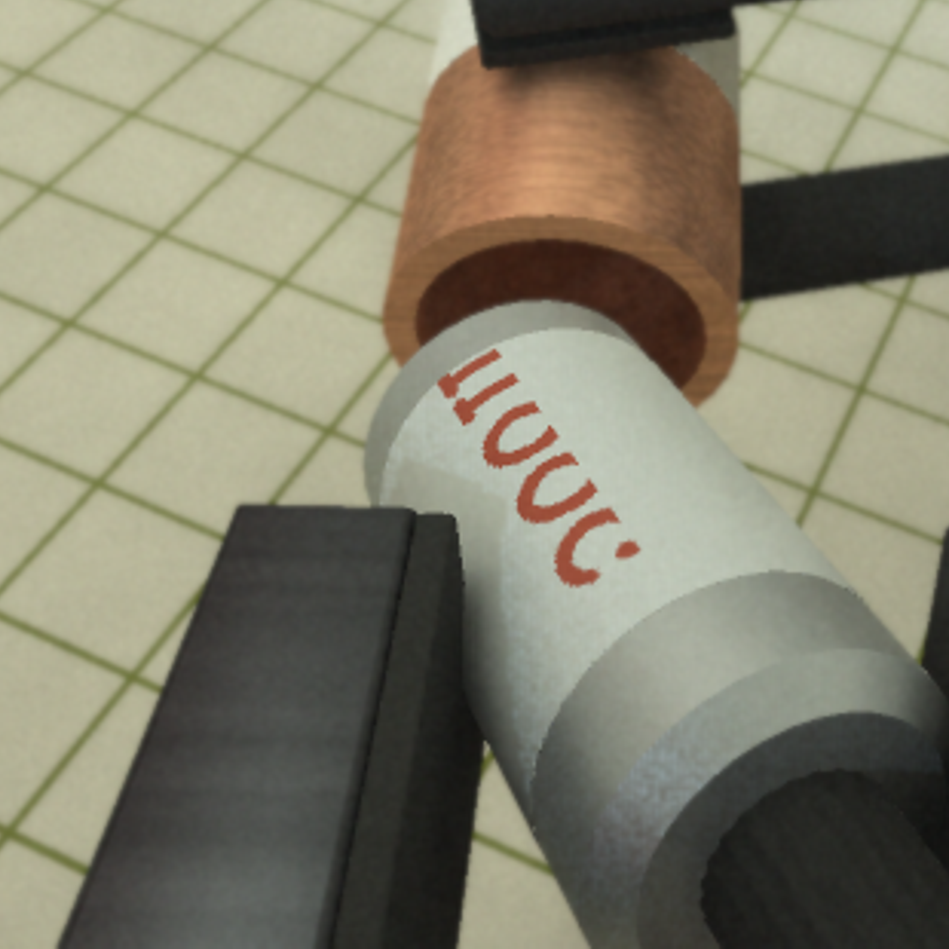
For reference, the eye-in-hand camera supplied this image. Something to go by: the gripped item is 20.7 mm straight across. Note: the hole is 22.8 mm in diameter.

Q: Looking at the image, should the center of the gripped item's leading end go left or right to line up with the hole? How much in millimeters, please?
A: 3.3 mm right
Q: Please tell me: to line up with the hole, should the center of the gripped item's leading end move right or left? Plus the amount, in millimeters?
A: 3.3 mm right
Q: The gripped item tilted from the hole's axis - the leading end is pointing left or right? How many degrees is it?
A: 23° left
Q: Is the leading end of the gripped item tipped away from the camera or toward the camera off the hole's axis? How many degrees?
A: 25° away
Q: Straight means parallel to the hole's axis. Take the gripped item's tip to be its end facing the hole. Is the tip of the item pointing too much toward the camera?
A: No
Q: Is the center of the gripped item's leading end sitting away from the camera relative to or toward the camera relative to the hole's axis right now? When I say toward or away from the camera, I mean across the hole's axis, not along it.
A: Toward
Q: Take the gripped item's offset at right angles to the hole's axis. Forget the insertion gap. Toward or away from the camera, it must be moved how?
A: Away from the camera
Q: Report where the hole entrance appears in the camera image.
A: (561, 337)
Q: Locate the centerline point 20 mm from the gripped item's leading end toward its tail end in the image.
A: (619, 593)
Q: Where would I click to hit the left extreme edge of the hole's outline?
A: (415, 321)
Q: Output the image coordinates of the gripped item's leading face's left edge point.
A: (385, 437)
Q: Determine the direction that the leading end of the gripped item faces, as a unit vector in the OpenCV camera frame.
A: [-0.44, -0.39, 0.81]
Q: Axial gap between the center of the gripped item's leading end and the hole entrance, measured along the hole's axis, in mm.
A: 14.5 mm
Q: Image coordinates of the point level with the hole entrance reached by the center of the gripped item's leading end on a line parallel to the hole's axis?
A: (525, 265)
